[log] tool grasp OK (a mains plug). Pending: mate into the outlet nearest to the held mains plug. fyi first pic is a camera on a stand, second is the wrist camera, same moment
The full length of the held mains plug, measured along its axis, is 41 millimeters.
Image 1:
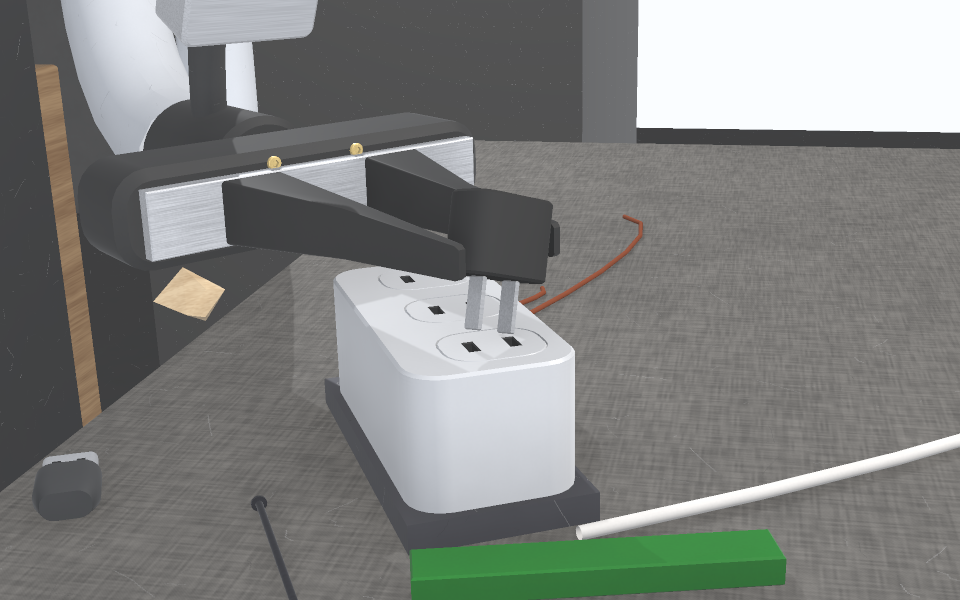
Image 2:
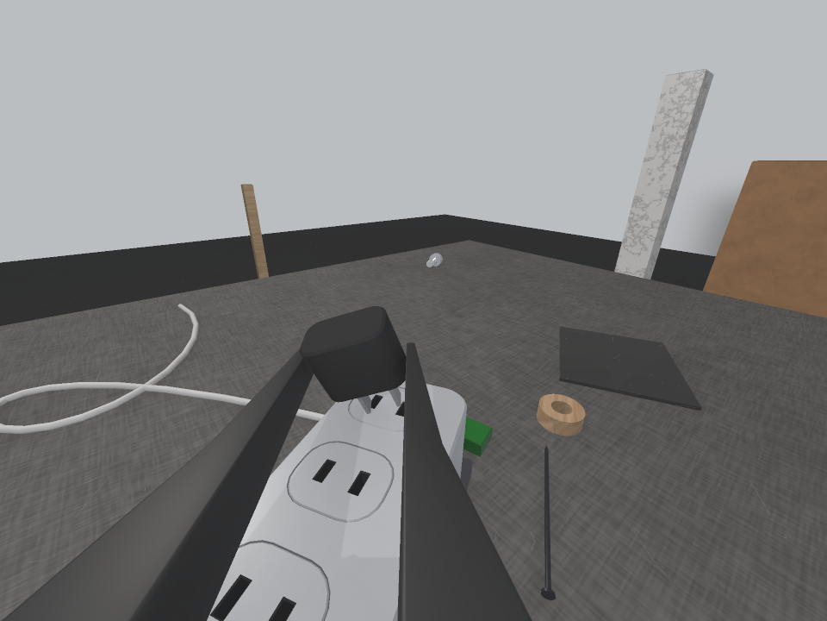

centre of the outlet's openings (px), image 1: [491, 344]
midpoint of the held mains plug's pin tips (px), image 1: [489, 331]
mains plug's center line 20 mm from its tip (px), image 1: [496, 264]
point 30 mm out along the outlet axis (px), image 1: [489, 245]
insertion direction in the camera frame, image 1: [0.02, 0.95, 0.31]
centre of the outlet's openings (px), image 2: [389, 405]
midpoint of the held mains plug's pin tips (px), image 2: [384, 404]
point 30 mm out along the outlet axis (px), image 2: [387, 341]
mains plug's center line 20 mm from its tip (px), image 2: [365, 370]
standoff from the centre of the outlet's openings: 2.8 mm
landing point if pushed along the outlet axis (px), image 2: [384, 409]
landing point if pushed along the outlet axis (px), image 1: [489, 340]
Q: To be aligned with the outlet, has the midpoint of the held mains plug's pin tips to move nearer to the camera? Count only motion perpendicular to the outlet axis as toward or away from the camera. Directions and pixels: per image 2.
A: no
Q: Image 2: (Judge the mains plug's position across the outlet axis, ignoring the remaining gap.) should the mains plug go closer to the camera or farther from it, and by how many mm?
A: farther from the camera, 2.7 mm
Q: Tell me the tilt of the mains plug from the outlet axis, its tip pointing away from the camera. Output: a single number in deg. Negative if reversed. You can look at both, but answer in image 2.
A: 9.9
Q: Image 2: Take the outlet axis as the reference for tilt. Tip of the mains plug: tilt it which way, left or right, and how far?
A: 19.0° to the left
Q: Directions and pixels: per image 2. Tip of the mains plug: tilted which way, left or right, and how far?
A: 19.0° to the right
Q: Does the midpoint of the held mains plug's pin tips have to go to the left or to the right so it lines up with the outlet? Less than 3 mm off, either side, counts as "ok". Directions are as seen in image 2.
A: ok
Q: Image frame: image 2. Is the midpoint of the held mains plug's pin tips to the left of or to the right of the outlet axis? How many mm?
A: 1.8 mm left
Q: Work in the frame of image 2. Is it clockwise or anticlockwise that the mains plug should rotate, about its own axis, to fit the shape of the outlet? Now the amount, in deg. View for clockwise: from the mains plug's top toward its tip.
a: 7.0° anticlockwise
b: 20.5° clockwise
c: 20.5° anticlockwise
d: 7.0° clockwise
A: b
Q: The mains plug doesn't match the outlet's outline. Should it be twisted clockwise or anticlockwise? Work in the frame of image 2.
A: clockwise
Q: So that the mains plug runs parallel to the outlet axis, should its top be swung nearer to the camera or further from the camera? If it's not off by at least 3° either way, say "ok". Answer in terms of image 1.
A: nearer
